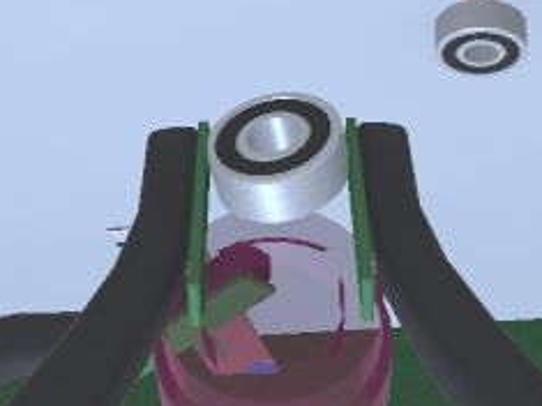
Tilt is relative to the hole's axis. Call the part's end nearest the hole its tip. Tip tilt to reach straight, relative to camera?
13° away from the camera.
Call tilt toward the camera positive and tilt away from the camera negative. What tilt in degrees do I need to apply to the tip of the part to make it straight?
-13°
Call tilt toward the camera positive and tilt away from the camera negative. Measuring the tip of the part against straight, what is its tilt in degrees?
+13°
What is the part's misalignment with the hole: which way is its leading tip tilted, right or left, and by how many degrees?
Right, 11 degrees
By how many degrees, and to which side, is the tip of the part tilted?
11° to the right
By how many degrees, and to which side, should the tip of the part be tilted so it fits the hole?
11° to the left
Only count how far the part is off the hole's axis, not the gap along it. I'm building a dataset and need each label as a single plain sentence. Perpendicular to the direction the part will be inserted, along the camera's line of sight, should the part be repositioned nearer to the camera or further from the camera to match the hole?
It should be repositioned nearer to the camera.
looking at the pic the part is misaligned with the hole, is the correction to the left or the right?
to the left
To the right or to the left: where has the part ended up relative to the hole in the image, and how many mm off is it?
To the right, 2 mm
